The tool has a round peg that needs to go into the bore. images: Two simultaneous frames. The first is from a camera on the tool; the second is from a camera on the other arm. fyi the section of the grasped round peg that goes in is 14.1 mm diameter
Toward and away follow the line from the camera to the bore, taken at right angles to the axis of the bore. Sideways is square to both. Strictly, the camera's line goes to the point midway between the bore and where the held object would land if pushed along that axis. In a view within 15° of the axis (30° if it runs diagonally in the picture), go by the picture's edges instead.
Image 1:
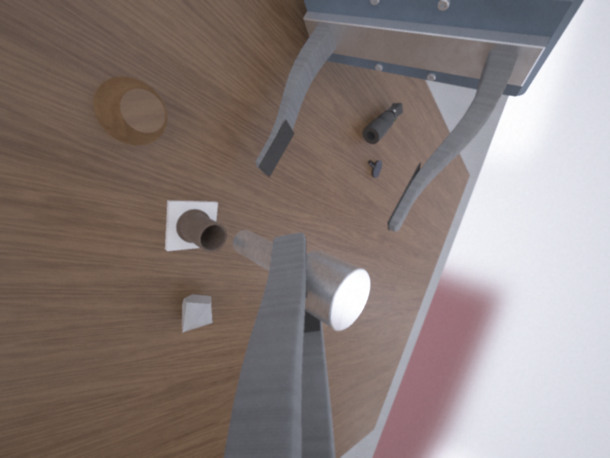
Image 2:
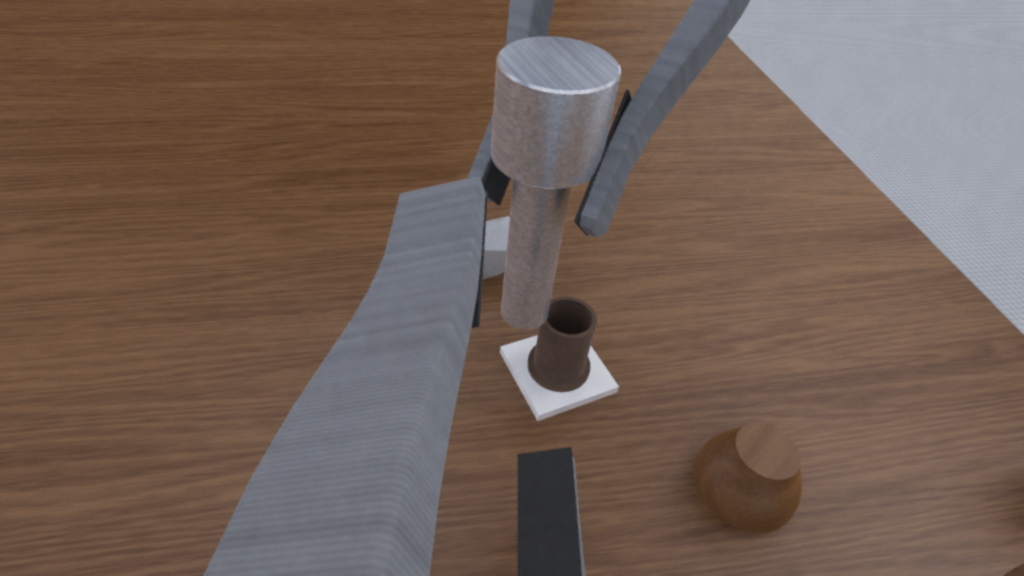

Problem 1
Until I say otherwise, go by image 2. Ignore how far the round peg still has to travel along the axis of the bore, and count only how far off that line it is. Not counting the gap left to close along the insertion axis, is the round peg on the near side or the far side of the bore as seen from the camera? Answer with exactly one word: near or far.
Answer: near
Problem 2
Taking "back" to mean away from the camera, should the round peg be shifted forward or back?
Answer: back
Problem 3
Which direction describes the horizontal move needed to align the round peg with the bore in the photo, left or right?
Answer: Right
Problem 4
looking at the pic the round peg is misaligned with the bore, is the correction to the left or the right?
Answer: to the right
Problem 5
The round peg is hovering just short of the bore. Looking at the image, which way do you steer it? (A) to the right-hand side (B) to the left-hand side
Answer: A
